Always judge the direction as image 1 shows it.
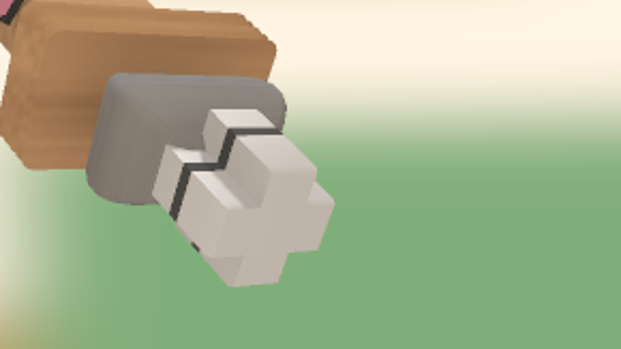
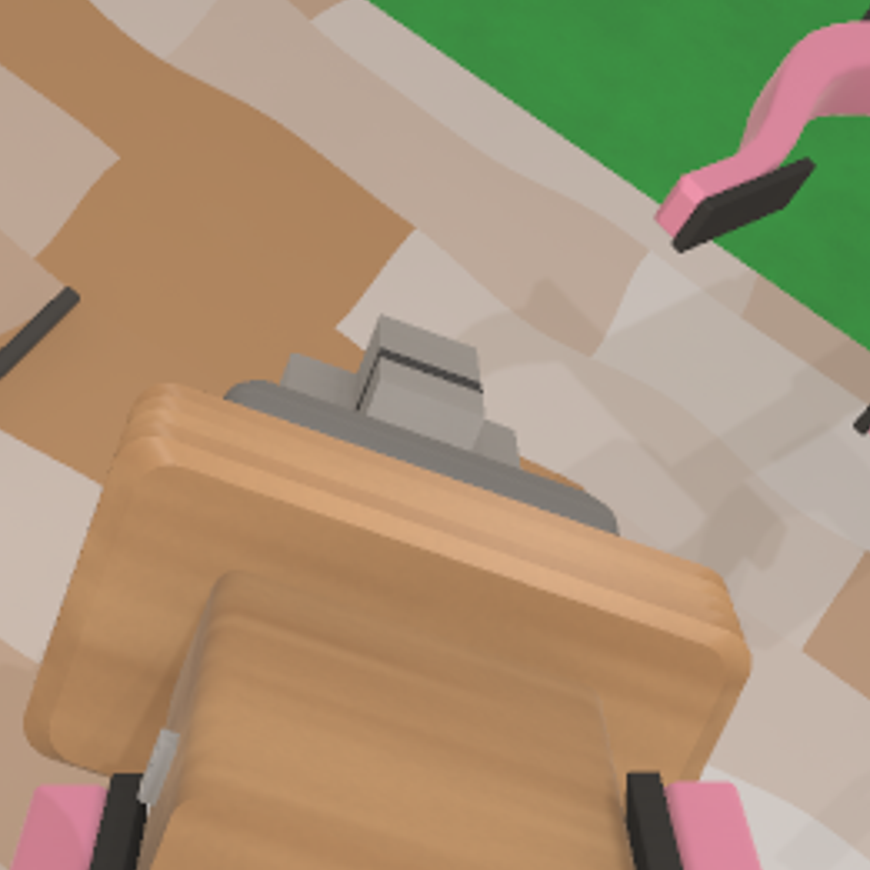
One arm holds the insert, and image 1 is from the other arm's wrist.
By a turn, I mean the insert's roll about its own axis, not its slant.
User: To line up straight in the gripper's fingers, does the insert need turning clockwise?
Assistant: yes

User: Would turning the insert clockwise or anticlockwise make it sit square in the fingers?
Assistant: clockwise
